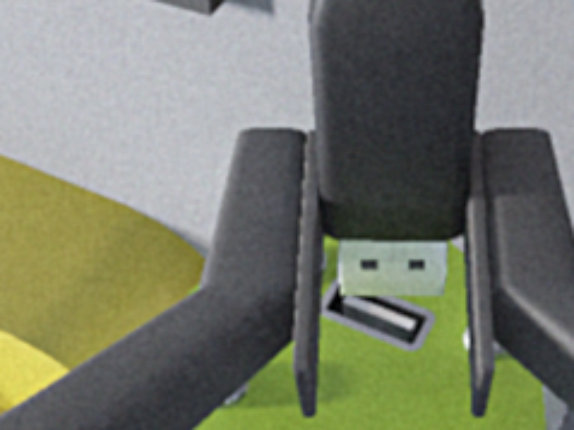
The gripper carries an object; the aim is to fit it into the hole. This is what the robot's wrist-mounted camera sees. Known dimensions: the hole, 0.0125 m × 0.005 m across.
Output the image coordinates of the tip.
(392, 281)

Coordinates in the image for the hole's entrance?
(376, 313)

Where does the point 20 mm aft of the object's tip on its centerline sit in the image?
(394, 158)

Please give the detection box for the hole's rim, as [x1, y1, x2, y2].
[323, 281, 428, 346]

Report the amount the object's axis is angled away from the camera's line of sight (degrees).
39.0 degrees

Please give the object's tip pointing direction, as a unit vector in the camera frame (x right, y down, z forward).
[-0.01, 0.69, 0.72]

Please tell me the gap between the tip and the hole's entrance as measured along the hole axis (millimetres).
11.4 mm

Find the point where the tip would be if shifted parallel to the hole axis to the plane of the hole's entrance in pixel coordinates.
(387, 336)

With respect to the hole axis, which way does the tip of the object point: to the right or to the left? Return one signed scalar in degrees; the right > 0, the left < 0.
2.8

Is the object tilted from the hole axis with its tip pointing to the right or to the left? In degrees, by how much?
right, 2.8 degrees

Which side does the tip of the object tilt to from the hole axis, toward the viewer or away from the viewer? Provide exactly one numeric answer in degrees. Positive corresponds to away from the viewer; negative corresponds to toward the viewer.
-1.0

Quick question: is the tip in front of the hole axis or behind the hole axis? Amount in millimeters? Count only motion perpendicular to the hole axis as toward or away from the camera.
in front, 3.5 mm

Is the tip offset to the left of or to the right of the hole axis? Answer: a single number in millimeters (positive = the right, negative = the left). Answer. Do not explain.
1.7

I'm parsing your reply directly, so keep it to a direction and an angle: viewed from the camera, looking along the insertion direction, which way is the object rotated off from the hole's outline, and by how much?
counterclockwise 24.5°
